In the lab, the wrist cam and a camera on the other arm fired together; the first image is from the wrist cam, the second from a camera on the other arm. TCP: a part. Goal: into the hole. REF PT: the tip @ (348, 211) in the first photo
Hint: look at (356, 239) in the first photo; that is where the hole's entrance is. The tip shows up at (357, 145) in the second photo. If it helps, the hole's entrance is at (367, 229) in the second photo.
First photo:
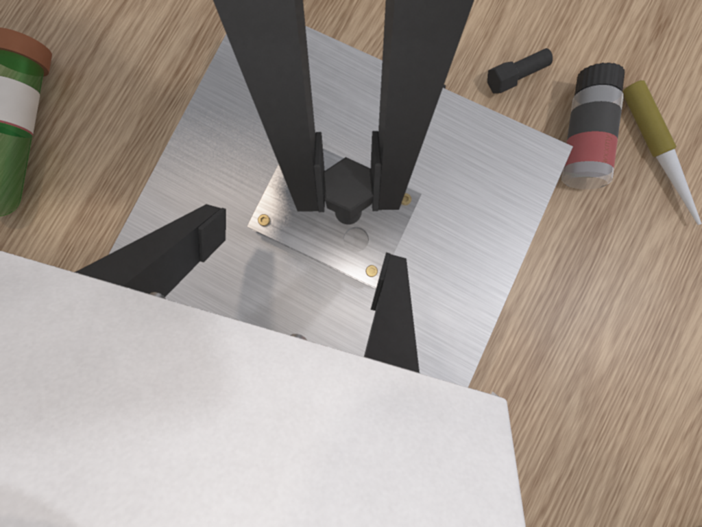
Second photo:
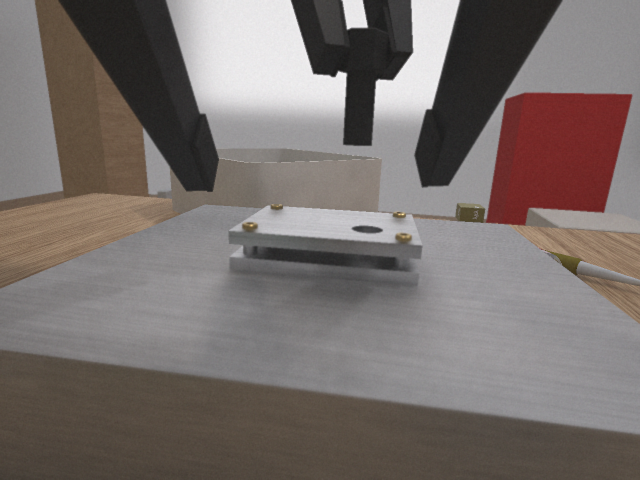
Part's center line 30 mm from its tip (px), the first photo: (348, 188)
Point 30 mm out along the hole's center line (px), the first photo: (357, 226)
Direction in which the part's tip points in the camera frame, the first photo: [0.00, 0.09, 1.00]
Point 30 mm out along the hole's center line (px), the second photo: (373, 140)
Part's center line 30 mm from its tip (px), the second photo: (362, 48)
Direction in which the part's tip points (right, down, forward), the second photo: [-0.03, 0.96, 0.28]
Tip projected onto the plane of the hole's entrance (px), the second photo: (352, 225)
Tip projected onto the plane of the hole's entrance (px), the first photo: (348, 225)
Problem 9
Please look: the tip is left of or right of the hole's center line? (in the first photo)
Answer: Left
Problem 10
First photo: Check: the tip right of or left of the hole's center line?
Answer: Left
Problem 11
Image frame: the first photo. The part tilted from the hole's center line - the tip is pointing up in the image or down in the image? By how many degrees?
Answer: 0 degrees
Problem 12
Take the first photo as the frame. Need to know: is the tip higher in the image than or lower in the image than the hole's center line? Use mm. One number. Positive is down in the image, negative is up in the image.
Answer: -5.9
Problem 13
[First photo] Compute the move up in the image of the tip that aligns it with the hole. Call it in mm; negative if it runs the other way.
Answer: -5.9
